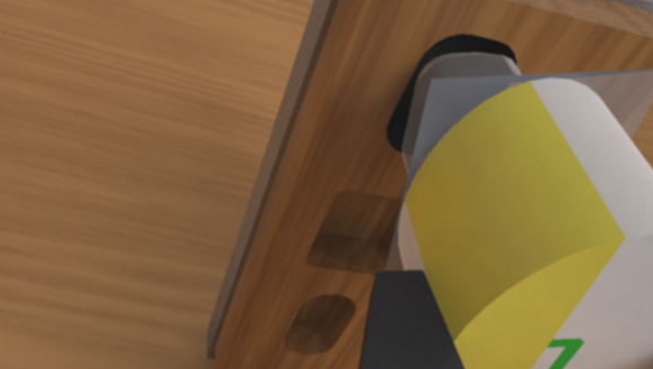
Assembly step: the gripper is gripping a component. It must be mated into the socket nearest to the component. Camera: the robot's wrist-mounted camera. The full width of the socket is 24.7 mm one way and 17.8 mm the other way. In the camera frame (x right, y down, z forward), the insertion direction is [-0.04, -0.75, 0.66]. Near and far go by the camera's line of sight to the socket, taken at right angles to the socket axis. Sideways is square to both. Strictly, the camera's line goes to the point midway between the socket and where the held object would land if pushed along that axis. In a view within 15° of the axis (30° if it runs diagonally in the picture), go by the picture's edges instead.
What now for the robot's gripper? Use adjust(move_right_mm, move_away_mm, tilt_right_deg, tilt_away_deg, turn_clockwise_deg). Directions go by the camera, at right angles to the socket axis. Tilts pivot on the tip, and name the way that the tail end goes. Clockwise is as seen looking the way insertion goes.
adjust(-0.2, 0.2, 2, -1, 16)
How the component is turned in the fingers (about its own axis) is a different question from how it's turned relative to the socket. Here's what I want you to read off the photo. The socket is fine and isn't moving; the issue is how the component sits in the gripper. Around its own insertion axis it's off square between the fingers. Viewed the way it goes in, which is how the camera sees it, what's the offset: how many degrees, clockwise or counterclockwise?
2.9 degrees counterclockwise
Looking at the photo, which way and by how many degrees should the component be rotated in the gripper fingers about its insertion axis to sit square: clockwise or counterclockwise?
clockwise, 2.9°
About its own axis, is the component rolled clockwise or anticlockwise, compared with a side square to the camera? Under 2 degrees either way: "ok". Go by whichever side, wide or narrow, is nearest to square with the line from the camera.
clockwise
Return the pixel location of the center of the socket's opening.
[448, 102]
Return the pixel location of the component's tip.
[449, 102]
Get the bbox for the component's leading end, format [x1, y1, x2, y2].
[407, 52, 496, 145]
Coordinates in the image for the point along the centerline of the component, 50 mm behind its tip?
[553, 342]
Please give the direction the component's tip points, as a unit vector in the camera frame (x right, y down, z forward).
[-0.03, -0.77, 0.64]
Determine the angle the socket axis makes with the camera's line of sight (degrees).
38.0 degrees
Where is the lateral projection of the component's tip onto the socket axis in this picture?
[449, 103]
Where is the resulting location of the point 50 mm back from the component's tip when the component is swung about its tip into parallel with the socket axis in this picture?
[563, 334]
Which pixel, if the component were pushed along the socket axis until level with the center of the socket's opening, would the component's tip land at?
[449, 100]
